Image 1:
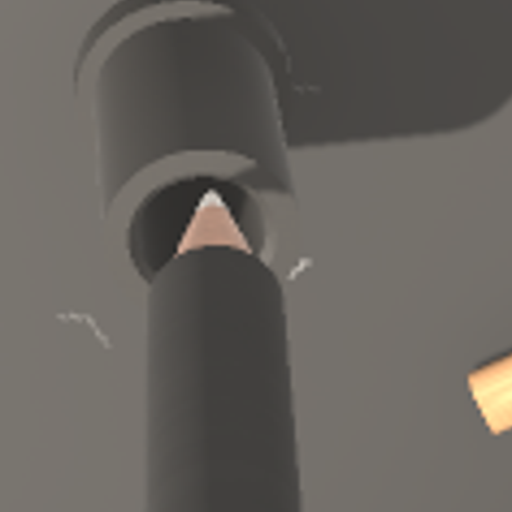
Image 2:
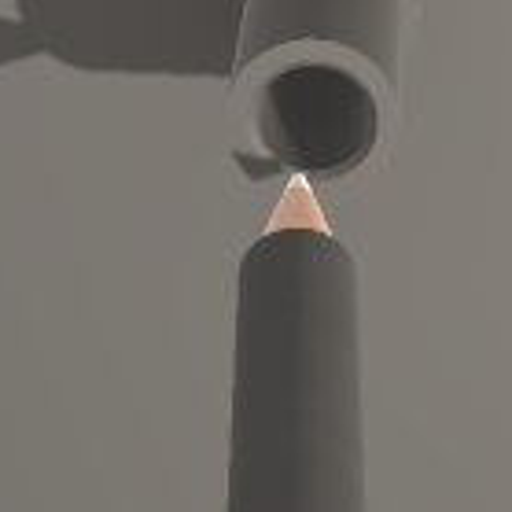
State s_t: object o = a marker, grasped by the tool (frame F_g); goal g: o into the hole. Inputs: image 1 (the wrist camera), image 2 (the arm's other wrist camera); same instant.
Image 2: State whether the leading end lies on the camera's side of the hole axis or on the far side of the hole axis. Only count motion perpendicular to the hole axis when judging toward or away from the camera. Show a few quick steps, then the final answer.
Image 2: leading end at [297, 177], hole at [312, 122]
Image 1: leading end at [211, 196], hole at [202, 238]
Let g be the gap along the axis, d the offset away from image 2's camera, and s the offset to the right in image 2
s ≈ -0.9 mm
In image 2 it looks 6.1 mm out along the axis: 0.39 g + 0.92 d = 6.1
In image 1 it looks -3.8 mm out along the axis: 0.48 g - 0.87 d - 0.07 s = -3.8
Solving: g = 2.2 mm, d = 5.7 mm
So: Far side
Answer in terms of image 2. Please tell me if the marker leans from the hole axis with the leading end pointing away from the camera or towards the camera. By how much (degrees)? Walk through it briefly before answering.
If it were straight, the marker would be seen about 24° from end-on
It's seen about 27° from end-on
Its rear end leans 27 - 24 = 3° away from the camera, so its leading end points towards the camera
So: Towards, 3°
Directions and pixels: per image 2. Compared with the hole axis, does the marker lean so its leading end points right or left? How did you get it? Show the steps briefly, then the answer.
Leading end at [297, 177]
50 mm back along its center line: [296, 432]
If it were straight, that would be at [272, 407]
The difference has a component of 26.9 px right
At about 11.16 px/mm, that's 26.9 / 11.16 = 2.4 mm
Its rear end leans asin(2.4 / 50) = 3° that way, so its leading end points left
So: Left
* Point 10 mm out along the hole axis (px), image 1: [209, 289]
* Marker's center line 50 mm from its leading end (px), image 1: [221, 469]
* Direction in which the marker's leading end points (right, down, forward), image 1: [-0.01, -0.42, 0.91]
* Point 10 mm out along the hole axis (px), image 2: [308, 159]
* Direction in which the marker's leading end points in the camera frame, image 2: [0.00, -0.49, 0.87]
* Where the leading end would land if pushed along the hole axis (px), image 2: [298, 168]
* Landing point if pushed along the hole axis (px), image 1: [209, 185]
